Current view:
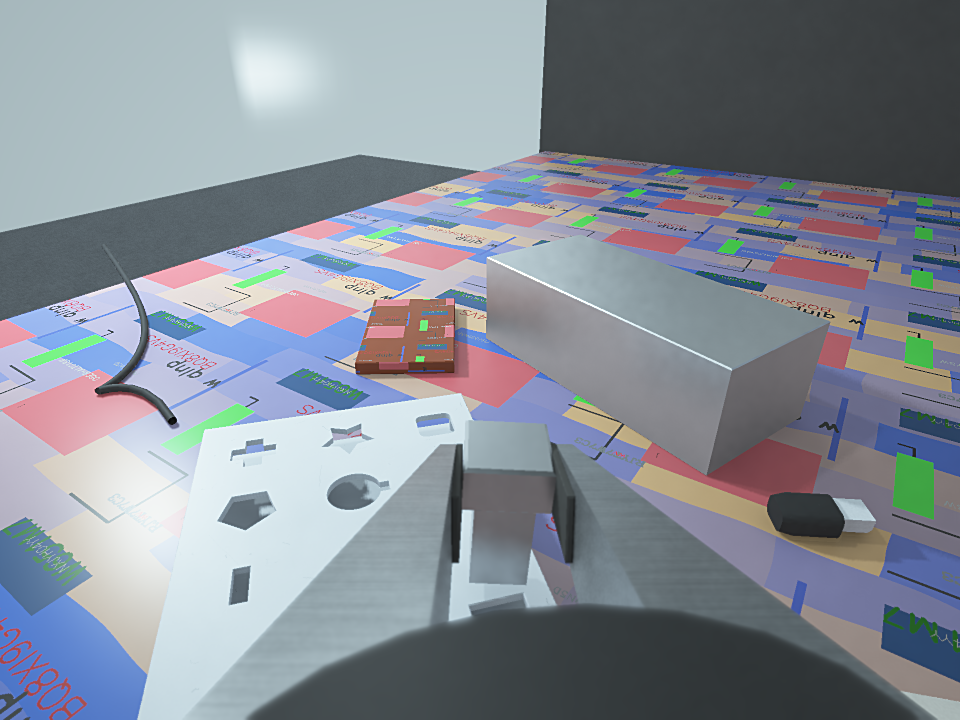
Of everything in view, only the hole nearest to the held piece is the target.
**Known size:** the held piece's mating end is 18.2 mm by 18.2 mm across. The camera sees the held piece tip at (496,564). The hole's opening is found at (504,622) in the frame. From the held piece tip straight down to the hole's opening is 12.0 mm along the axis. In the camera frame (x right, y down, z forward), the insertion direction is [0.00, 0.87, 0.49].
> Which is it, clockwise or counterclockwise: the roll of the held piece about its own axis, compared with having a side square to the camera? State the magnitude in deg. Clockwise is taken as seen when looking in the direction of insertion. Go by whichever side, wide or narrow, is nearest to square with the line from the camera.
6 degrees counterclockwise
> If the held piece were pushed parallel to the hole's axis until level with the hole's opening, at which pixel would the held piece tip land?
(496,589)
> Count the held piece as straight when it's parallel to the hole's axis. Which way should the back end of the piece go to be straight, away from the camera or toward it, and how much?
Toward the camera, 2 degrees.
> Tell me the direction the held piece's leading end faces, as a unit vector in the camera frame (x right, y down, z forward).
[-0.06, 0.88, 0.46]
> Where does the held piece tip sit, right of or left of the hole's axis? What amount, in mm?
3.2 mm left
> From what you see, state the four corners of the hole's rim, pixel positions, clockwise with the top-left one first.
(469,605), (523,593), (542,641), (484,656)
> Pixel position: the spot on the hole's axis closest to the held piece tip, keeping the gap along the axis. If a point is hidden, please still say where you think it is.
(505,597)
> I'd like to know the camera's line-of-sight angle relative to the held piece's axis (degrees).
44
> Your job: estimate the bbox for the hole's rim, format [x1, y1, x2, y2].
[469, 593, 542, 656]
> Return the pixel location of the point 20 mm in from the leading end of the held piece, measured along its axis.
(501,518)
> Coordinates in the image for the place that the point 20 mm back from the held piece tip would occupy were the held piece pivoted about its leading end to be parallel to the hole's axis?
(497,519)
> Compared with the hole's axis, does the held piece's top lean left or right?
Right
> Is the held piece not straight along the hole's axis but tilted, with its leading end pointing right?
No
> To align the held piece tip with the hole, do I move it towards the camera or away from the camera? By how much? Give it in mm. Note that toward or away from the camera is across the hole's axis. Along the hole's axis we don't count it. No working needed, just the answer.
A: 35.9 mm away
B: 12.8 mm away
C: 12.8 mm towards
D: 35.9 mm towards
C
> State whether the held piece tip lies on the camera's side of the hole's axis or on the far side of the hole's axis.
Far side
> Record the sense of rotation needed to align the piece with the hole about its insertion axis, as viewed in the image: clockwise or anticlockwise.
anticlockwise
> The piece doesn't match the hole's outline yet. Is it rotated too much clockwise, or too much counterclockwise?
It's rotated too much clockwise.
